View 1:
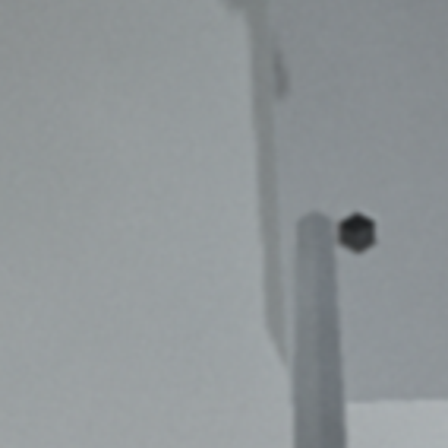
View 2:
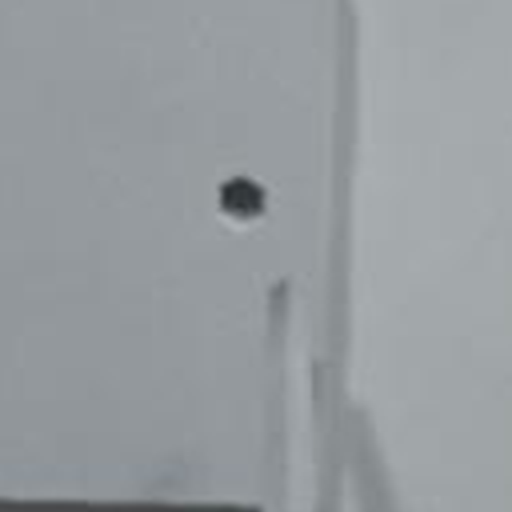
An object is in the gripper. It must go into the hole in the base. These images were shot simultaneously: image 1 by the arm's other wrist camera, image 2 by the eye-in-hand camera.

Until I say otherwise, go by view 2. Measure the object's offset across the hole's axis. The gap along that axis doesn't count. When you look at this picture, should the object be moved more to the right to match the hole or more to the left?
left
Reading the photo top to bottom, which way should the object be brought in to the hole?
Toward the top
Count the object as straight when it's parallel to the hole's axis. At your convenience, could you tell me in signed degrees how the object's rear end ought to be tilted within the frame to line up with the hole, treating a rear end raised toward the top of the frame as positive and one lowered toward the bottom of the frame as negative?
+4°
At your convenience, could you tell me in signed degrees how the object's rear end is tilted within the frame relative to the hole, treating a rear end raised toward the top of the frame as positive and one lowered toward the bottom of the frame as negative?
-4°
